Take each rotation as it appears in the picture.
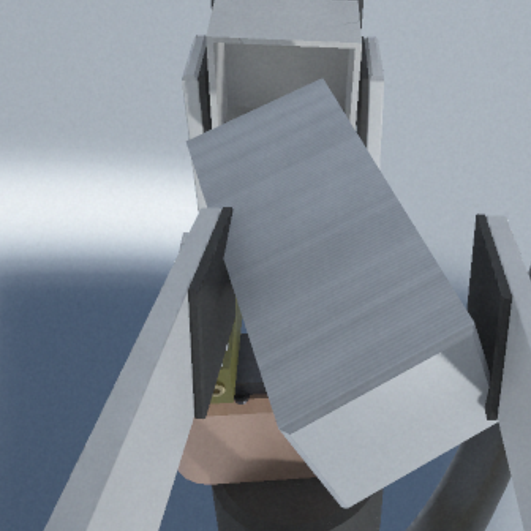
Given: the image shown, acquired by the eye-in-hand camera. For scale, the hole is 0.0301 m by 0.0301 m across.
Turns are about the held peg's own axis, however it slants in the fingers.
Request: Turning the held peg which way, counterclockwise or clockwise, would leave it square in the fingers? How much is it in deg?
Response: 18° clockwise
